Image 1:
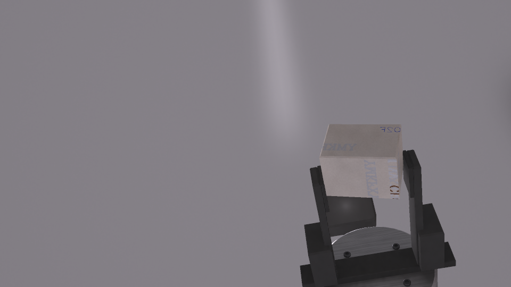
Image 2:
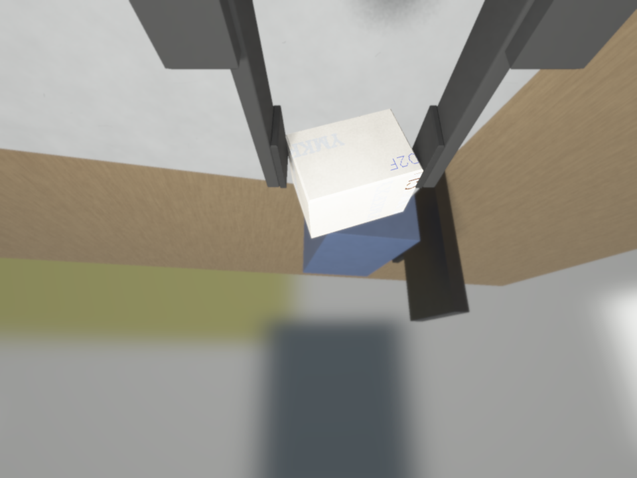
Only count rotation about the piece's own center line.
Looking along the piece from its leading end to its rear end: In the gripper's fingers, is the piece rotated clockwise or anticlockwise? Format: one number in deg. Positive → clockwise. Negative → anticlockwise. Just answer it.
18

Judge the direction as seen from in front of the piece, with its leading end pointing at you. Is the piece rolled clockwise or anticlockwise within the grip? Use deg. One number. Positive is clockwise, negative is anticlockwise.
18

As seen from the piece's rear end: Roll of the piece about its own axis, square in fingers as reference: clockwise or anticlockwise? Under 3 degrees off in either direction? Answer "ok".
anticlockwise
